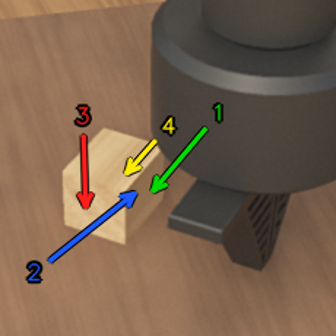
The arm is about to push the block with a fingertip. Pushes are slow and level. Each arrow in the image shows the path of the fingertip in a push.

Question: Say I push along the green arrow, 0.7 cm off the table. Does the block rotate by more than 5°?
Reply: Yes.
